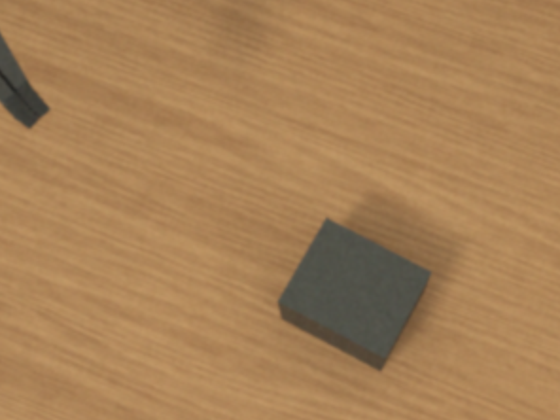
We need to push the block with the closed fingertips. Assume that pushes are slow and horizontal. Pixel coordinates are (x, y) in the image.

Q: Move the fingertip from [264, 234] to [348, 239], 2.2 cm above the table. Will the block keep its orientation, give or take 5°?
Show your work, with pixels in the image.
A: In the image, it goes mostly right.
The center of mass is at [354, 296].
The push's line passes above the center of mass.
Pushing right, above the center of mass, turns it clockwise.
Answer: No.
